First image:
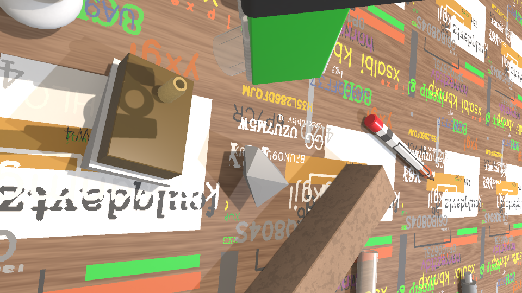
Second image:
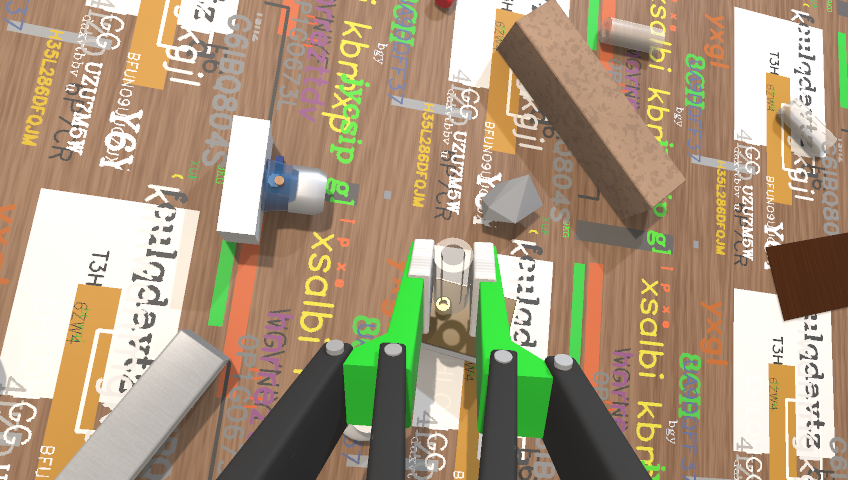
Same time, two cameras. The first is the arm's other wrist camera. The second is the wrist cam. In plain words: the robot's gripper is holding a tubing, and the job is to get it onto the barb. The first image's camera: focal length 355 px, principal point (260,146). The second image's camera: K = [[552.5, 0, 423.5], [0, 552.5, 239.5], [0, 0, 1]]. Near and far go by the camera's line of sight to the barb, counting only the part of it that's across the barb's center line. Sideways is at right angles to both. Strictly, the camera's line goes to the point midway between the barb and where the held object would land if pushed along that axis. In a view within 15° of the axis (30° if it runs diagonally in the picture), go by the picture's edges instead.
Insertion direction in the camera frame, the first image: [-0.66, 0.25, 0.71]
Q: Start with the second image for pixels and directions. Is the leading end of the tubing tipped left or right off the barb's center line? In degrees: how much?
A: Left, 0.7°
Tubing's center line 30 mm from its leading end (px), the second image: (452,260)
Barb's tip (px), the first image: (180,84)
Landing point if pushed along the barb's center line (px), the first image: (177,90)
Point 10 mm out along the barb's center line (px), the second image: (443,301)
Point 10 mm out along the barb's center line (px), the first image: (193,74)
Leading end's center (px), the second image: (450,298)
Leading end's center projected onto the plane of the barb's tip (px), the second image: (449,307)
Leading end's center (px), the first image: (224,56)
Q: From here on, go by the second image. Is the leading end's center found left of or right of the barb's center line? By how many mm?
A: Right, 2.9 mm
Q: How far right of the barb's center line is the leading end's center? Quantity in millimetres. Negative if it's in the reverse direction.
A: 2.9
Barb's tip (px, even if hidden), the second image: (443,303)
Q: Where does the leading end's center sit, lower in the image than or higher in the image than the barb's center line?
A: Lower
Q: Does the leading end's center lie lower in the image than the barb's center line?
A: Yes
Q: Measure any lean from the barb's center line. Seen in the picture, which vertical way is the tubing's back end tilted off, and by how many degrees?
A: Up, 18.6°
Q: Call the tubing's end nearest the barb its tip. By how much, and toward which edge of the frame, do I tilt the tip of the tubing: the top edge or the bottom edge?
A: 18.6° toward the top edge
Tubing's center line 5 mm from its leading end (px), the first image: (237,51)
